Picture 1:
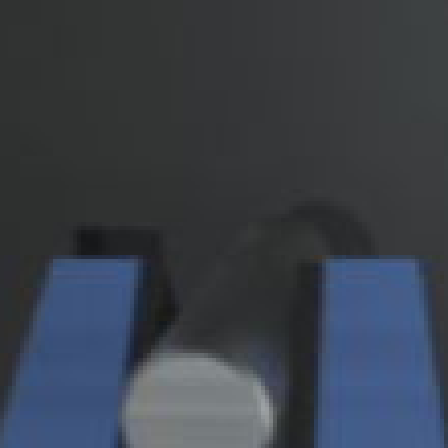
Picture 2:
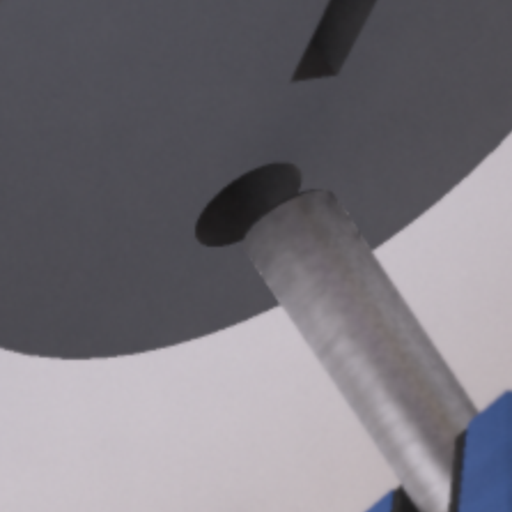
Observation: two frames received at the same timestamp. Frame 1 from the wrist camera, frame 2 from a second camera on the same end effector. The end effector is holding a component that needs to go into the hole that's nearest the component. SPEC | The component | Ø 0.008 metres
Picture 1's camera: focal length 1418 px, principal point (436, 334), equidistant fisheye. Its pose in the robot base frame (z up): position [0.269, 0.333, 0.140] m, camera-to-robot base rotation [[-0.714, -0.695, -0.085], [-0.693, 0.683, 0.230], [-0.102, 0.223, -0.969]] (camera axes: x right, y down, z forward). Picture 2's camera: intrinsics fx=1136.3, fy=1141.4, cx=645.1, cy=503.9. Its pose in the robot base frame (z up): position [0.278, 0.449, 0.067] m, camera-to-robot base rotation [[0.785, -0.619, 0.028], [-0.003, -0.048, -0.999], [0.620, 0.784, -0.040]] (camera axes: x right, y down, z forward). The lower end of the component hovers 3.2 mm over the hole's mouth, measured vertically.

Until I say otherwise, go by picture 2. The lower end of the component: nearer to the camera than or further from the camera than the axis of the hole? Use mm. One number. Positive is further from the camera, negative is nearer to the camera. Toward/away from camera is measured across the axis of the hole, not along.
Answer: -2
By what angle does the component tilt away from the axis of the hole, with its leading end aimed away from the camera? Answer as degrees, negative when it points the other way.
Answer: -4.1
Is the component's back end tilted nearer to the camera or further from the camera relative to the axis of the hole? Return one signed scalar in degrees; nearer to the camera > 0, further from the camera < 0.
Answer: -4.1
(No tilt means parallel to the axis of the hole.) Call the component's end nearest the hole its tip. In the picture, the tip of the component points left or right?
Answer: right
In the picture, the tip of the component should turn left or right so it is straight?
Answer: left
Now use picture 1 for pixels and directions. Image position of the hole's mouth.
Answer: (319, 259)
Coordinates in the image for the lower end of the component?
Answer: (283, 265)
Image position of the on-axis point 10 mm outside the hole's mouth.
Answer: (295, 282)
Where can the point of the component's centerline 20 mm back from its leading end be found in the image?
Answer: (251, 320)
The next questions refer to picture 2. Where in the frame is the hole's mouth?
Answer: (249, 205)
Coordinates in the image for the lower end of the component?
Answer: (286, 217)
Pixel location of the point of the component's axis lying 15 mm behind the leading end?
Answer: (396, 382)
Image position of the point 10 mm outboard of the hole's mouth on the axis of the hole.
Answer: (327, 305)
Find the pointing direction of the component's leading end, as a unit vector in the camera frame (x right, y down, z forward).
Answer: [-0.56, -0.83, -0.02]
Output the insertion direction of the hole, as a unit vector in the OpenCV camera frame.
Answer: [-0.62, -0.78, 0.04]
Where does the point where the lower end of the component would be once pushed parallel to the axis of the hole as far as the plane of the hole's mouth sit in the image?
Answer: (260, 185)
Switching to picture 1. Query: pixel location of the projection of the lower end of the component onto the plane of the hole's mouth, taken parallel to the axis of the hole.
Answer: (291, 258)
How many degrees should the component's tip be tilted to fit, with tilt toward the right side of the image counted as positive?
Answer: 5.8°
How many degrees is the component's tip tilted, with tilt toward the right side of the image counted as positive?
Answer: -5.8°
